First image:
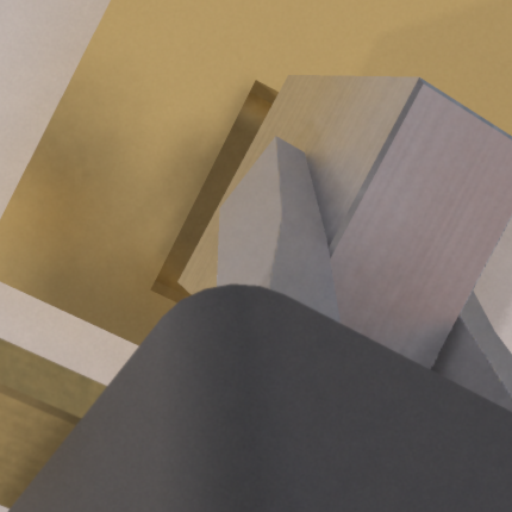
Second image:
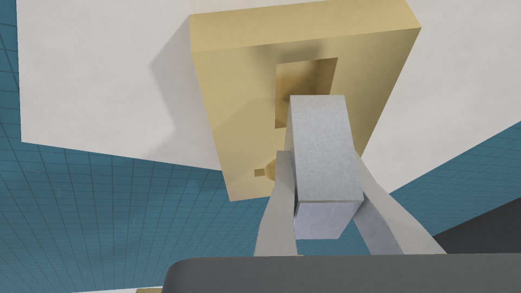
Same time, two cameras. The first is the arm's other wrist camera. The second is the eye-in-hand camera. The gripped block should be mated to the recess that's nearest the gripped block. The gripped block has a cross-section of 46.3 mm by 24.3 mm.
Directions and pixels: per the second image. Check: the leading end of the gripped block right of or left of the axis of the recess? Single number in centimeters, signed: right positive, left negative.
+0.02
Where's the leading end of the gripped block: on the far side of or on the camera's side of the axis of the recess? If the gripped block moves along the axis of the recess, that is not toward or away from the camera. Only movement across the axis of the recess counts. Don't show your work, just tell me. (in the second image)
Far side
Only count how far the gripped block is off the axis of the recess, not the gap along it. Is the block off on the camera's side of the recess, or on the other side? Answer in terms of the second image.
the other side
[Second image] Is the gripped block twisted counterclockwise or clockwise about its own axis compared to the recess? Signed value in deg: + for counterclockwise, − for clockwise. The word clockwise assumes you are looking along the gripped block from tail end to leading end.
-2
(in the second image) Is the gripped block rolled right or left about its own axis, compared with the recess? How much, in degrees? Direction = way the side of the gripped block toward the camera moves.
Right, 2 degrees
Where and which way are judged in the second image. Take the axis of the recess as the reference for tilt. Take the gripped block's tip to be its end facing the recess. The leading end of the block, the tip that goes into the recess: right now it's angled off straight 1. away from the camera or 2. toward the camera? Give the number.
1
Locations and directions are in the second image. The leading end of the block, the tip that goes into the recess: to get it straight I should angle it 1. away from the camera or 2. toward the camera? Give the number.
2
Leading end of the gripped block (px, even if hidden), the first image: (282, 205)
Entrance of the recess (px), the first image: (261, 214)
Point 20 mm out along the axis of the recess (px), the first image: (285, 224)
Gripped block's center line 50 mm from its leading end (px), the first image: (403, 255)
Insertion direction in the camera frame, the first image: [-0.16, -0.06, 0.99]
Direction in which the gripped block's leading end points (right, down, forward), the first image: [-0.26, -0.12, 0.96]
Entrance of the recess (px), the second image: (302, 97)
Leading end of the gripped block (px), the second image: (310, 124)
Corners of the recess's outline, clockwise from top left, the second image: (276, 64), (338, 57), (322, 122), (274, 128)
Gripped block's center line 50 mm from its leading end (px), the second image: (320, 218)
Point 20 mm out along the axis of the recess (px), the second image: (310, 127)
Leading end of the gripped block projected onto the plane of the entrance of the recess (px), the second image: (304, 101)
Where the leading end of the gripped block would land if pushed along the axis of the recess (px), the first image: (263, 198)
